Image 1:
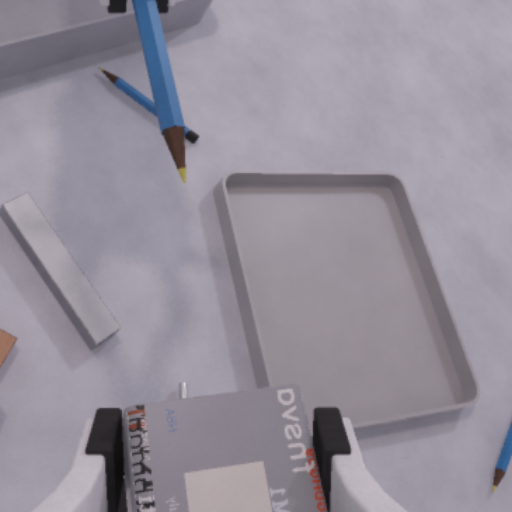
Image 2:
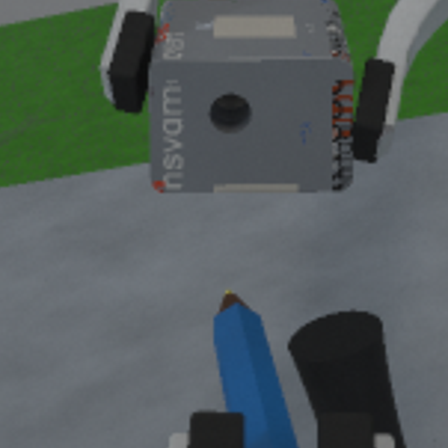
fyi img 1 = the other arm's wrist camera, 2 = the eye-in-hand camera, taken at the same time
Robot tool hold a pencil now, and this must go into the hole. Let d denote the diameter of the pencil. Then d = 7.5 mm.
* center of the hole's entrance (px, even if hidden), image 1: [225, 401]
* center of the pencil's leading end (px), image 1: [184, 182]
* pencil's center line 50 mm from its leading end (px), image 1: [150, 29]
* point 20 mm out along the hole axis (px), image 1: [211, 315]
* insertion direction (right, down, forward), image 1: [0.15, 0.86, -0.48]
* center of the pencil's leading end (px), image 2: [228, 291]
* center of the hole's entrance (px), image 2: [230, 113]
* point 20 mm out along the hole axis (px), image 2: [229, 152]
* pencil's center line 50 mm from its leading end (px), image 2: [261, 433]
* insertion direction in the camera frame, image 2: [-0.01, -0.20, 0.98]
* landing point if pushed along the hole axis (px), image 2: [231, 146]
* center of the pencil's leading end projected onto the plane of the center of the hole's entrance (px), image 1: [220, 407]

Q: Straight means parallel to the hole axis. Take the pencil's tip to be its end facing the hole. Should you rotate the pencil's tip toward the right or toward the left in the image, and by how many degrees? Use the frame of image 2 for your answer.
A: Toward the right, 4.8°

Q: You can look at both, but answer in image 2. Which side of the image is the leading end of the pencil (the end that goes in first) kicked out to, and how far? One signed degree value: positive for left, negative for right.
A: 4.8°

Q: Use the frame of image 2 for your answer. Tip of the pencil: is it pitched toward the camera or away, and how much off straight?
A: Away, 7.8°

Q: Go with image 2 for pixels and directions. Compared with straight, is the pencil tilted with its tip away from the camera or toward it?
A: It's tilted with its tip away from the camera.

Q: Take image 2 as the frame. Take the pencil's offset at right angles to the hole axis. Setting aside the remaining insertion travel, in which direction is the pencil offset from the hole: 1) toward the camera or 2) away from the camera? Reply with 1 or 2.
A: 2

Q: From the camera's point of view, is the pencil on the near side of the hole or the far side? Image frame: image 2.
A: The far side.

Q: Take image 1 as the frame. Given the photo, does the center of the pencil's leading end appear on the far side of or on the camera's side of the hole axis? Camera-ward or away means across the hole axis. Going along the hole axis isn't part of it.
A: far side

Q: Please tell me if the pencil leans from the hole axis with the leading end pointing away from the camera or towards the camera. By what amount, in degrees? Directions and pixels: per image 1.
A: away, 8.6°

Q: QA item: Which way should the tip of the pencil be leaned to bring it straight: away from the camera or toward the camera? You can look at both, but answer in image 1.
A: The tip should be leaned 8.6° toward the camera.
